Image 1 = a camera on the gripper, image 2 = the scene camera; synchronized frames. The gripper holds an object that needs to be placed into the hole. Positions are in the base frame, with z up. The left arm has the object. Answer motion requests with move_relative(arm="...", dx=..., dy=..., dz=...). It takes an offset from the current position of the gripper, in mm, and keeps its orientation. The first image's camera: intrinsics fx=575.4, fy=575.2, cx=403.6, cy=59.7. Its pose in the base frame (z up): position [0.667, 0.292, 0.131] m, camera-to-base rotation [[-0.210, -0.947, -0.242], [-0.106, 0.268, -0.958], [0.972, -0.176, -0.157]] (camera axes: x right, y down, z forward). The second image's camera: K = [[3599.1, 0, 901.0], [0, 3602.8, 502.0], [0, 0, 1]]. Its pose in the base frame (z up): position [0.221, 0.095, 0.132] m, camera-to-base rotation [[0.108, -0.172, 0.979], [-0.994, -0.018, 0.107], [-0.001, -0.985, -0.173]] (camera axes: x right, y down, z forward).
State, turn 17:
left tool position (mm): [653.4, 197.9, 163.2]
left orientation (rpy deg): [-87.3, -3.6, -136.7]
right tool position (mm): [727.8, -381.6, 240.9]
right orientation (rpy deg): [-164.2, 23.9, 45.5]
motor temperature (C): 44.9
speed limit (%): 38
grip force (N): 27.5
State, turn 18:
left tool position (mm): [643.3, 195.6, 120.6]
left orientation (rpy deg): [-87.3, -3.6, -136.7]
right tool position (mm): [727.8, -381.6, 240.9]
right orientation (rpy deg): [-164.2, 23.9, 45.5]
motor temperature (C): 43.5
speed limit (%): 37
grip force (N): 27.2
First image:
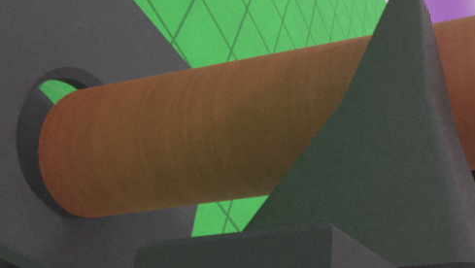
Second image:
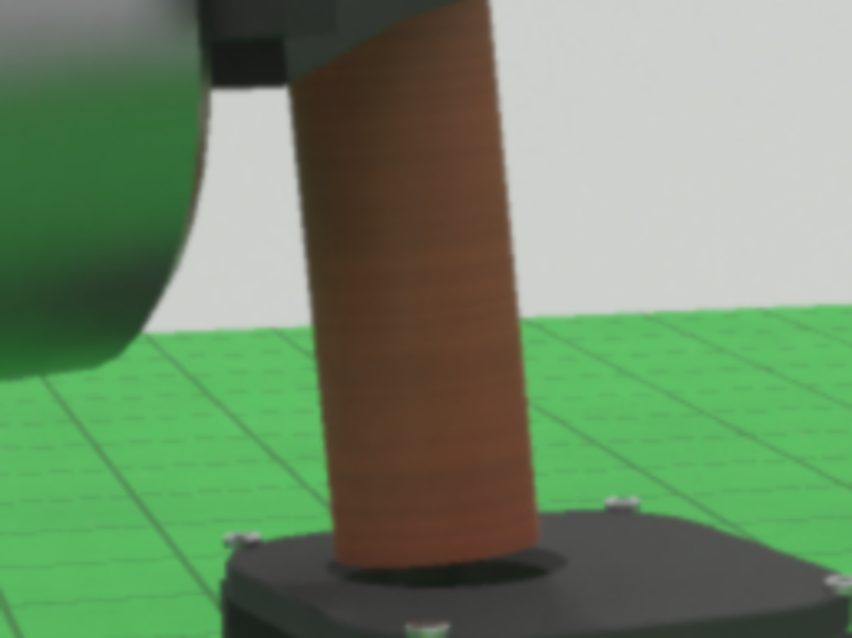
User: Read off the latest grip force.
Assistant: 27.2 N
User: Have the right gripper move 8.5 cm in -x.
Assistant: move_relative(arm="right", dx=-85.0, dy=0.0, dz=0.0)
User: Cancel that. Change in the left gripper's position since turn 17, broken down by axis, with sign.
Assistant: [-10.1, -2.3, -42.6]
